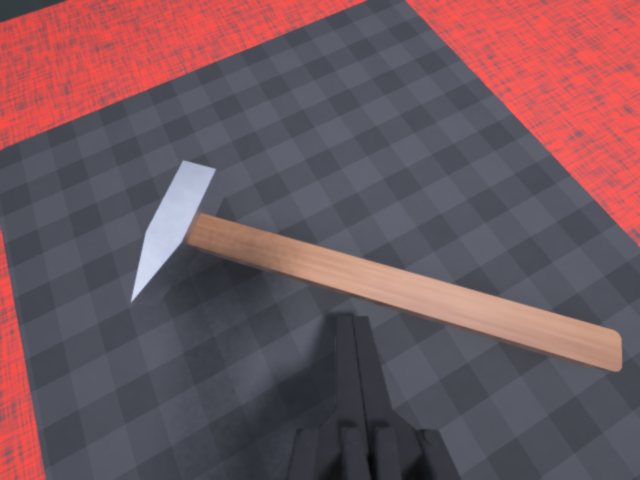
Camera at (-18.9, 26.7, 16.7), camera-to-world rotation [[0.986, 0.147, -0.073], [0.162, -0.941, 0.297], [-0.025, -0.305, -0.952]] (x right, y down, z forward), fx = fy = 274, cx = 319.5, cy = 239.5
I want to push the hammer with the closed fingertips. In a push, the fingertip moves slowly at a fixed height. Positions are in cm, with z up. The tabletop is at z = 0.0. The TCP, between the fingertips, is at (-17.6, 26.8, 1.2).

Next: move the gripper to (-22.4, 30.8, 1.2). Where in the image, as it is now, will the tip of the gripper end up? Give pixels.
(280, 245)

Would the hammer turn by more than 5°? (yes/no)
yes
